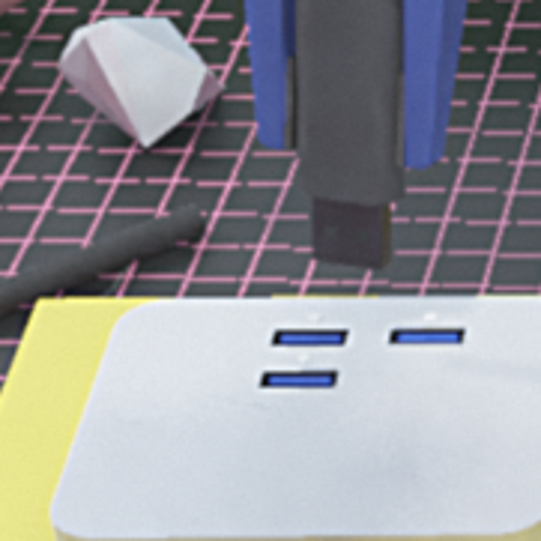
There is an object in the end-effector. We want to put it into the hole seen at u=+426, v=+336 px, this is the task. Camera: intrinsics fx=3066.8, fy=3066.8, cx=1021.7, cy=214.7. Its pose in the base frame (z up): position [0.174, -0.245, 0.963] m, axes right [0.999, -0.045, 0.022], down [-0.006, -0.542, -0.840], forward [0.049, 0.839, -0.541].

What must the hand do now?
Tilt the object's tail end 6 deg left and 11 deg towards the camera, pivoting on its lower end. Twist it 15 deg counterclockwise, as seen from its tail end. Shift the object 11 mm right and 3 mm towards the camera. Then guide it straight in.
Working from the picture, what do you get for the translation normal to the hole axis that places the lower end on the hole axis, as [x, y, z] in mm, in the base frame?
[11.1, -0.6, 0.0]
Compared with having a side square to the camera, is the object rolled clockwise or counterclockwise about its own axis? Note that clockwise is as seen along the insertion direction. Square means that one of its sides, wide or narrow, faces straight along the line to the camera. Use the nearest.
Clockwise
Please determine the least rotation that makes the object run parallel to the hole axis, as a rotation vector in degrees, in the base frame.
[12, -4, 0]
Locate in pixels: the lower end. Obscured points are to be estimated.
x=351, y=261
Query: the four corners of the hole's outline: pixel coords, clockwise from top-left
x=390, y=328, x=466, y=327, x=463, y=345, x=386, y=345
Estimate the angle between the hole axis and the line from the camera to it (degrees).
55
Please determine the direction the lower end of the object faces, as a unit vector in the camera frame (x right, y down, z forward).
[-0.08, 0.93, 0.35]
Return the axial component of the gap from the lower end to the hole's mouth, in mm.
15
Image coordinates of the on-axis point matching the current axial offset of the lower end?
x=419, y=263
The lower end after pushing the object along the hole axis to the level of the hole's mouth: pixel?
x=360, y=335
